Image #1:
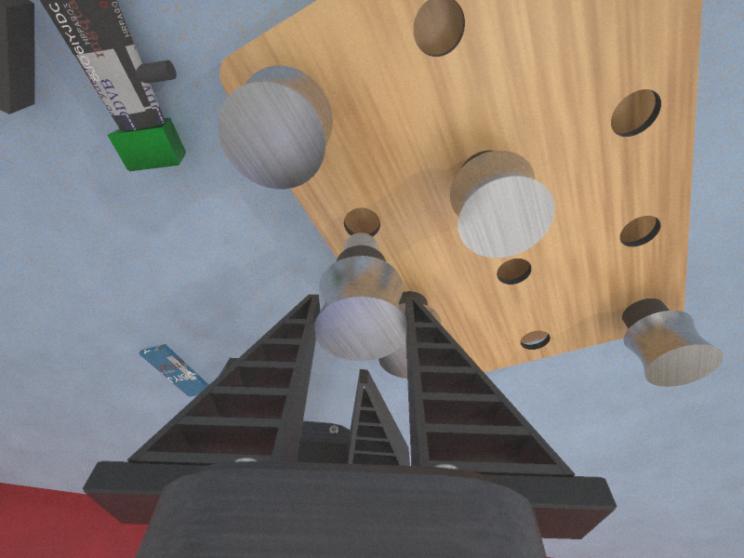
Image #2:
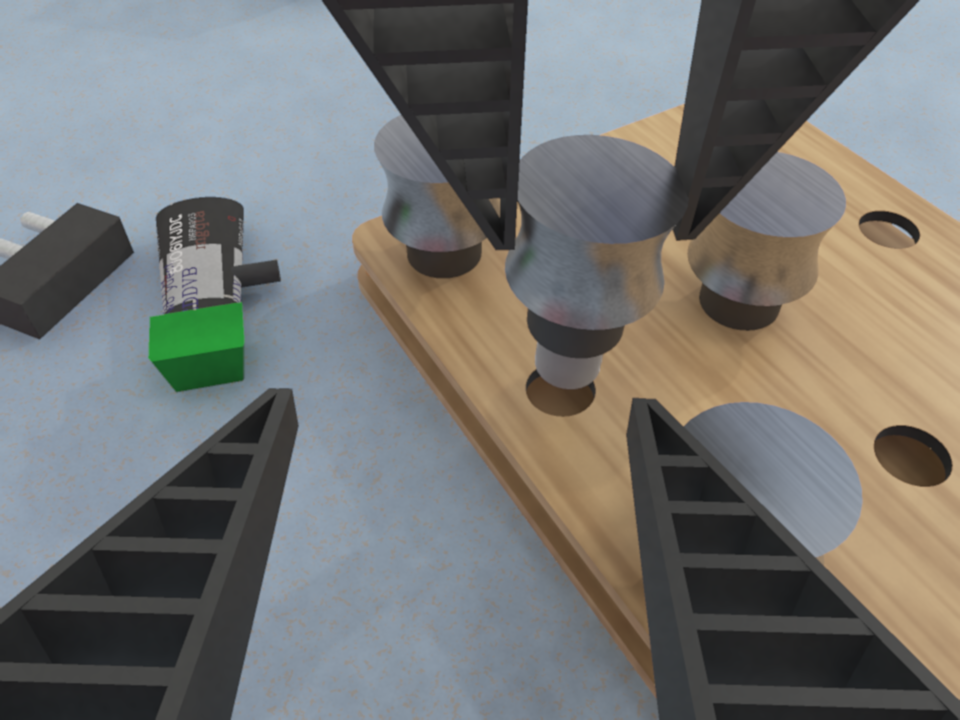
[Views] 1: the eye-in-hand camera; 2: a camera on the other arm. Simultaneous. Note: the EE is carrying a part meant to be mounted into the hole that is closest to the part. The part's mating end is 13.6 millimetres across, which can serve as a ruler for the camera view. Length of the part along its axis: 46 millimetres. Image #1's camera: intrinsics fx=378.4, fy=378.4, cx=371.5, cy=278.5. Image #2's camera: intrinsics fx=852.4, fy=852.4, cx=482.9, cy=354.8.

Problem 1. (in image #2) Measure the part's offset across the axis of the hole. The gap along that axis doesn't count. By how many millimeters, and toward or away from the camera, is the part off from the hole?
3 mm toward the camera.

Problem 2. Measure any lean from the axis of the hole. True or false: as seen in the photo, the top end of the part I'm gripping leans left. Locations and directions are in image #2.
False

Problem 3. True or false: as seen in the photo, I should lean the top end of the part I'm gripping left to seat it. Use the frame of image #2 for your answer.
True

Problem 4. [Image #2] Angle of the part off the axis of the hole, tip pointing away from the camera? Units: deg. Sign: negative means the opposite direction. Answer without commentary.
-0.5
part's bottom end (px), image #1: (361,246)
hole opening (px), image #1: (362,224)
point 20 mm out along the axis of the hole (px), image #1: (359,251)
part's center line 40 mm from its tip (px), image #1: (361,317)
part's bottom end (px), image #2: (567,364)
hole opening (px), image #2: (560,388)
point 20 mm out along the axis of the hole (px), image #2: (567,326)
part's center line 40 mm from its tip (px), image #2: (595,213)
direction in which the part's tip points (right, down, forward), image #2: [-0.05, 0.66, 0.75]
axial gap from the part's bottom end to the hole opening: 12 mm
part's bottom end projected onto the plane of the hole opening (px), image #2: (563,400)
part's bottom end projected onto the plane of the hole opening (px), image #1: (362,230)

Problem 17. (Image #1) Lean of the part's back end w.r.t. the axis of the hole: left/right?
right

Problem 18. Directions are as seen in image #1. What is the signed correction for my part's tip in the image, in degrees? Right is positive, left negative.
2.8°
